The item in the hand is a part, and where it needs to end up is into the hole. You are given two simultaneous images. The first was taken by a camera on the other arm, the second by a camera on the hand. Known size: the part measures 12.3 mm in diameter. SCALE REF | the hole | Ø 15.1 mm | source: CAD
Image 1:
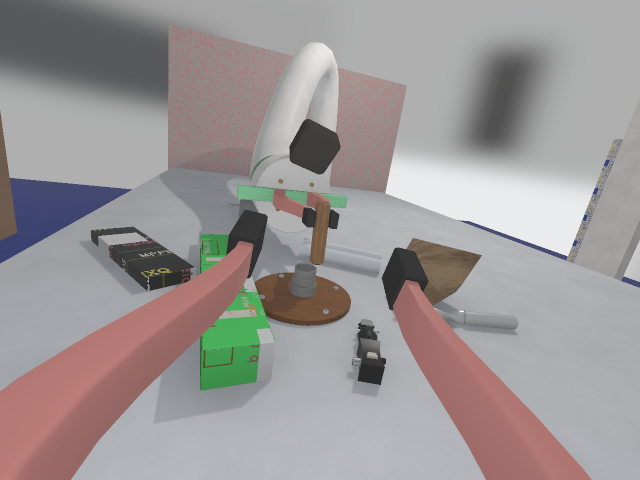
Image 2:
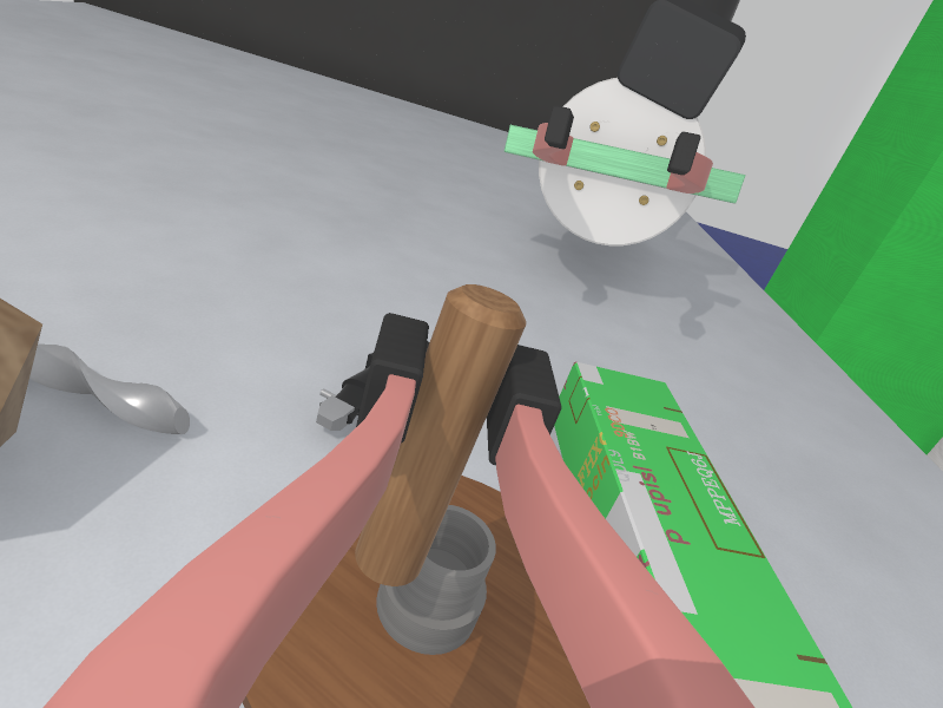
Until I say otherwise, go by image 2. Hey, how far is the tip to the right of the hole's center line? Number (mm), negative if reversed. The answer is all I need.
-10.2
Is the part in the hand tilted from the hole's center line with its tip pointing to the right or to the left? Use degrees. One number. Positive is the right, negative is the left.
-3
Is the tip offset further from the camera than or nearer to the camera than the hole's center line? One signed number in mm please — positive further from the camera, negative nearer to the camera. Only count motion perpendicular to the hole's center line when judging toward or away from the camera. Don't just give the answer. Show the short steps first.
Image 2: tip at (386, 564), hole at (452, 538)
Image 1: tip at (316, 262), hole at (305, 267)
Let g be the gap along the axis, d the offset away from image 2's camera, and s the offset to the right in image 2
s ≈ -10.2 mm
In image 2 it looks -8.6 mm out along the axis: 0.7 g + 0.72 d + 0.04 s = -8.6
In image 1 it looks 5.5 mm out along the axis: 0.93 g - 0.37 d - 0.05 s = 5.5
Solving: g = 0.6 mm, d = -12.0 mm
Final answer: -12.0
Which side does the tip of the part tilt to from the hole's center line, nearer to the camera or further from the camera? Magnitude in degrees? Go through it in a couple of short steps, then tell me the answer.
If it were straight, the part would be seen about 40° from end-on
It's seen about 45° from end-on
Its top leans 45 - 40 = 5° further from the camera, so its tip points nearer to the camera
Final answer: Nearer, 5°
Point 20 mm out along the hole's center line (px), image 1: (309, 244)
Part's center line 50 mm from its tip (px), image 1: (322, 206)
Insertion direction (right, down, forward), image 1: [-0.15, 0.95, 0.28]
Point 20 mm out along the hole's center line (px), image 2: (481, 463)
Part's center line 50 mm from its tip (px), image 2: (481, 322)
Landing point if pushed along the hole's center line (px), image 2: (385, 566)
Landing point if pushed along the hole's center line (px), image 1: (316, 263)
